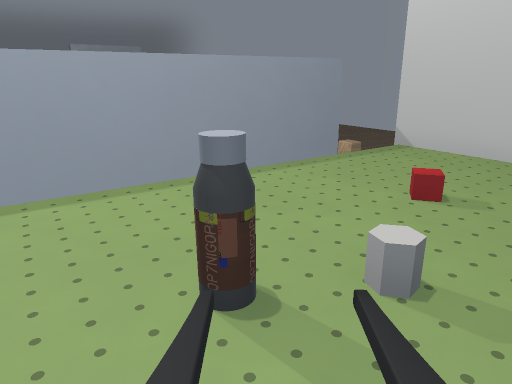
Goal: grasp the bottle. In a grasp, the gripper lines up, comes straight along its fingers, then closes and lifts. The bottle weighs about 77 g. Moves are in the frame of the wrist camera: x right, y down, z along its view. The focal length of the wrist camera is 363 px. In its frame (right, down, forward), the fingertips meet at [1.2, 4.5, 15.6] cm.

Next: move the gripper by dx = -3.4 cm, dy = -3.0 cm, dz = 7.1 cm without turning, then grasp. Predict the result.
It's held firmly, and lifts cleanly.

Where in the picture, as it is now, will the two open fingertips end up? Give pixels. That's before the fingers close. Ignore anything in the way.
[173, 216] and [269, 215]
